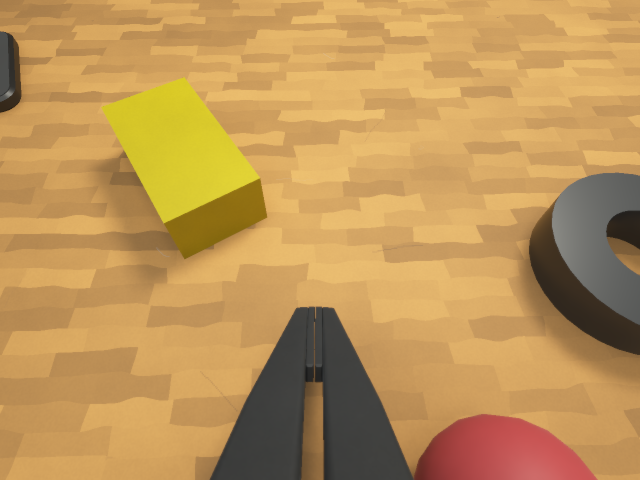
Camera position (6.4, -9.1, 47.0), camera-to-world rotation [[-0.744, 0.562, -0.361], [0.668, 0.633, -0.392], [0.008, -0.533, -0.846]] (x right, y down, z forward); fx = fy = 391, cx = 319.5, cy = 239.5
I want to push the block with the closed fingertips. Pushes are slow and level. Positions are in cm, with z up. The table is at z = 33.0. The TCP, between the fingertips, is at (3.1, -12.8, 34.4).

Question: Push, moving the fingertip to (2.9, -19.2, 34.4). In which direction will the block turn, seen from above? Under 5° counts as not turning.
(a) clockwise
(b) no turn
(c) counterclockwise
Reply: b

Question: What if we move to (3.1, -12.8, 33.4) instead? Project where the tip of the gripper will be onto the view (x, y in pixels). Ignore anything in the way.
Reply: (315, 323)

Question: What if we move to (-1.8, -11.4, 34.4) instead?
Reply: (438, 258)
